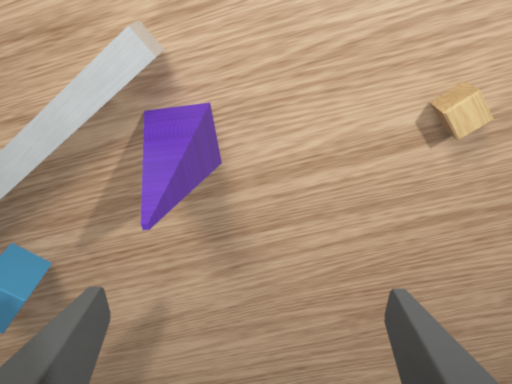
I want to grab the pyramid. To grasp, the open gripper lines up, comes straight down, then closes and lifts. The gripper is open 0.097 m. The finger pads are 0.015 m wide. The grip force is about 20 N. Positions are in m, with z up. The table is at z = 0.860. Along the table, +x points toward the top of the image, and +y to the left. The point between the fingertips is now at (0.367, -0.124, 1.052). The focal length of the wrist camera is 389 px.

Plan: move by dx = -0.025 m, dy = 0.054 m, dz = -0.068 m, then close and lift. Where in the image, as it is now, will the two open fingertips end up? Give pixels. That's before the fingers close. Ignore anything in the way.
(58, 239) and (241, 240)

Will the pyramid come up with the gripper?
No

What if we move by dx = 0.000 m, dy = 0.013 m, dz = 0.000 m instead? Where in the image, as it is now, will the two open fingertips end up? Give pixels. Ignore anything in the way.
(69, 301) and (348, 303)

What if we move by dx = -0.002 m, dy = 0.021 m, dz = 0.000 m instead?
(50, 305) and (326, 307)

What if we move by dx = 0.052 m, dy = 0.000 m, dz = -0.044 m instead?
(121, 116) and (377, 116)
